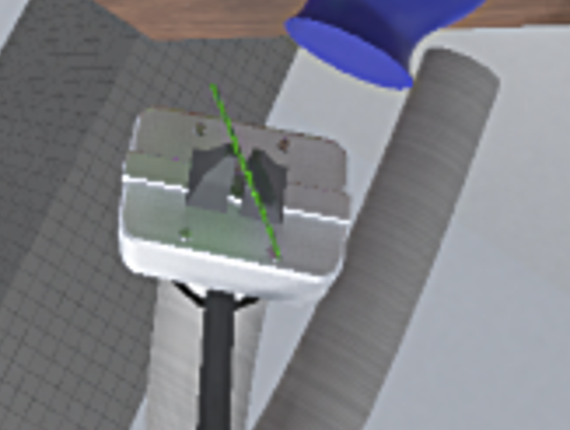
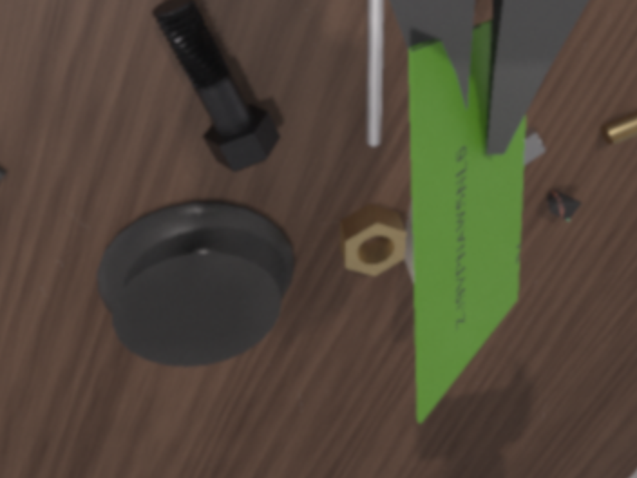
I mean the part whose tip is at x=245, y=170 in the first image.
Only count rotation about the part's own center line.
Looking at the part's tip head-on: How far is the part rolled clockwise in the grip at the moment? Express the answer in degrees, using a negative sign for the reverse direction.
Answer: -31

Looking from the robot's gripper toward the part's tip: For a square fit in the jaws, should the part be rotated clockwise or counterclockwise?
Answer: counterclockwise

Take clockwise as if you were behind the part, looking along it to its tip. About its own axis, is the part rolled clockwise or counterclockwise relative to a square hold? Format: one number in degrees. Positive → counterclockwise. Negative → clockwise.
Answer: -31

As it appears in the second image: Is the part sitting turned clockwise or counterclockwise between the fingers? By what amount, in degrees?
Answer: clockwise, 31°
